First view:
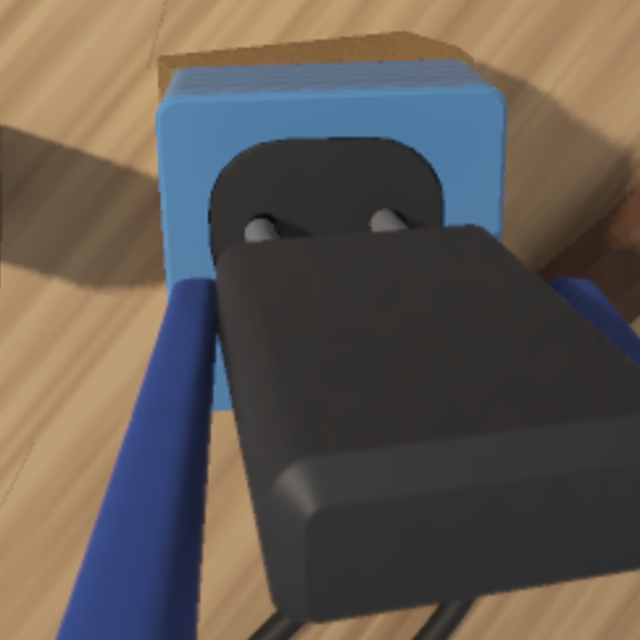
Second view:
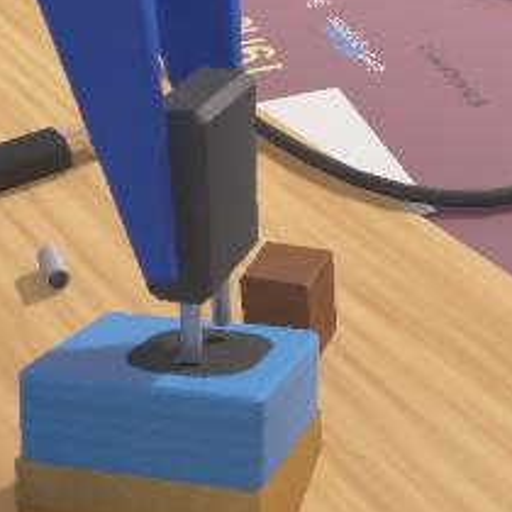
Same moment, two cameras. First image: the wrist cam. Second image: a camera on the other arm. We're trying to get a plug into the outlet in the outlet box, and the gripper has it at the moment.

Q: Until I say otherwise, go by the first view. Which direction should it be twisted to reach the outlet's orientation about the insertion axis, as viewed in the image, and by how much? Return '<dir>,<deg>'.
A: counterclockwise,1.9
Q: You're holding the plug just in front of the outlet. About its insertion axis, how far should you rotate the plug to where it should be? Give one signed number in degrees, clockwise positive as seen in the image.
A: -1.9°
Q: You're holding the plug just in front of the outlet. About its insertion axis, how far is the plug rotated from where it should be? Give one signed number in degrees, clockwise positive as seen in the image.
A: +1.9°
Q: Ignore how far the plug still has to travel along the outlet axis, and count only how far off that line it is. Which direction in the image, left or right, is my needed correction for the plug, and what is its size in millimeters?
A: Right, 0.7 mm
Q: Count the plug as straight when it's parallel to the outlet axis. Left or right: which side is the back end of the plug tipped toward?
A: Right
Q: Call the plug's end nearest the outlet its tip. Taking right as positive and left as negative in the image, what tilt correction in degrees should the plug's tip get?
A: 10.0°
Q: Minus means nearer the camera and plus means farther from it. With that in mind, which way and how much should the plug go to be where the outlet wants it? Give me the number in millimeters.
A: +1.4 mm
